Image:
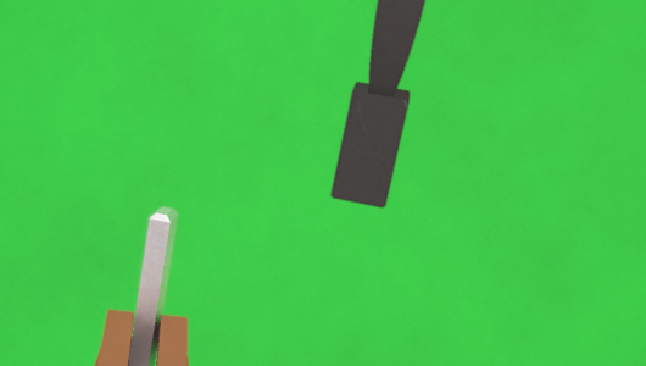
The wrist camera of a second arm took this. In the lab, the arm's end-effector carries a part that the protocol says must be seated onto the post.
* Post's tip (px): (164, 210)
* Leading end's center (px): (359, 194)
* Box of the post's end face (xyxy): [156, 206, 173, 215]
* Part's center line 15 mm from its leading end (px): (382, 86)
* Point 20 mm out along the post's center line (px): (183, 84)
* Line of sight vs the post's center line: 76.3°
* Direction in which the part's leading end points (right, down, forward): [-0.14, 0.94, 0.31]
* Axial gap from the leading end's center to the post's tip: 10.6 mm
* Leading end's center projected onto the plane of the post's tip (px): (344, 267)
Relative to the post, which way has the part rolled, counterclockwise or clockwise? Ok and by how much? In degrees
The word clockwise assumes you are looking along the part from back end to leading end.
1.8° clockwise
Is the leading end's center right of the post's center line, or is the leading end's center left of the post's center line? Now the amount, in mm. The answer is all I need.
27.6 mm right
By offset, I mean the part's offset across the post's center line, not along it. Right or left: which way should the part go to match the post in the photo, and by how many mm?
Left, 27.6 mm
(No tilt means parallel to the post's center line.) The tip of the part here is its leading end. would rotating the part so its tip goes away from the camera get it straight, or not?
no
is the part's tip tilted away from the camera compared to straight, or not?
yes
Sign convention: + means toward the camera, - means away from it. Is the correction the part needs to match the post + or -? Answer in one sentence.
The correction is -.
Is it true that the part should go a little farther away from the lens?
Yes
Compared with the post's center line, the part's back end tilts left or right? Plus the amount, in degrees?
0.5° right
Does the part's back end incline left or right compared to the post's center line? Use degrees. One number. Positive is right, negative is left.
0.5
